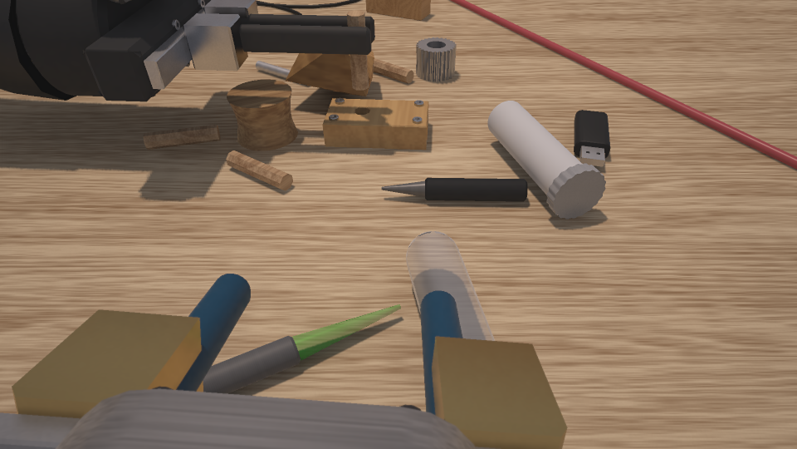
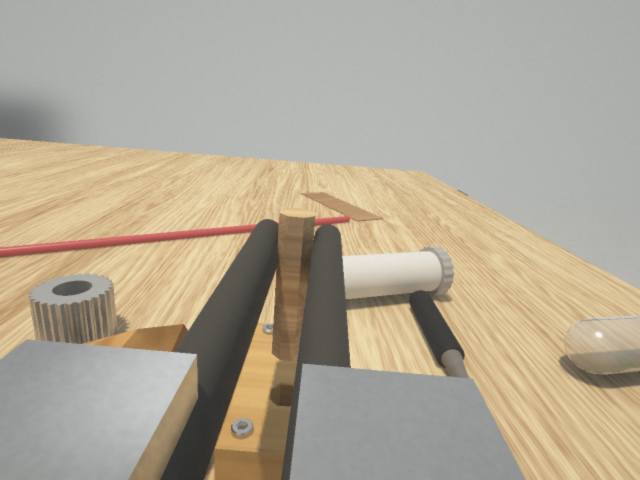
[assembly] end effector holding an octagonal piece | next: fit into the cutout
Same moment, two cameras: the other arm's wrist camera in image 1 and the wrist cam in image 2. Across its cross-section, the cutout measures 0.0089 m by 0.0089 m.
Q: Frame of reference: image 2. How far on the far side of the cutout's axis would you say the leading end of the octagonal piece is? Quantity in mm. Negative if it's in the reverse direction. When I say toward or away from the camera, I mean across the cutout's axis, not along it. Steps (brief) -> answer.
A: Image 2: tip at (288, 351), cutout at (285, 394)
Image 1: tip at (360, 86), cutout at (362, 110)
Let g be the gap along the axis, d the offset away from image 2's camera, and s the offset to the right in image 2
s ≈ 0.0 mm
In image 2 it looks 11.1 mm out along the axis: 0.76 g + 0.65 d = 11.1
In image 1 it looks 0.0 mm across the axis (right is positive): 1.0 d - 0.1 s = 0.0
Solving: g = 14.6 mm, d = 0.0 mm
Answer: 0.0
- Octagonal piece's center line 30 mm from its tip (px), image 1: (357, 32)
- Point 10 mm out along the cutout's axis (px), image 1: (361, 94)
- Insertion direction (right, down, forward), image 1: [0.00, 0.76, 0.65]
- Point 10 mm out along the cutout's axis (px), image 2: (287, 364)
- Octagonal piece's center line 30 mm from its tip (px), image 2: (295, 249)
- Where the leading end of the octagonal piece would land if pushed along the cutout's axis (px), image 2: (285, 394)
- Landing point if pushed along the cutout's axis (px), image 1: (362, 110)
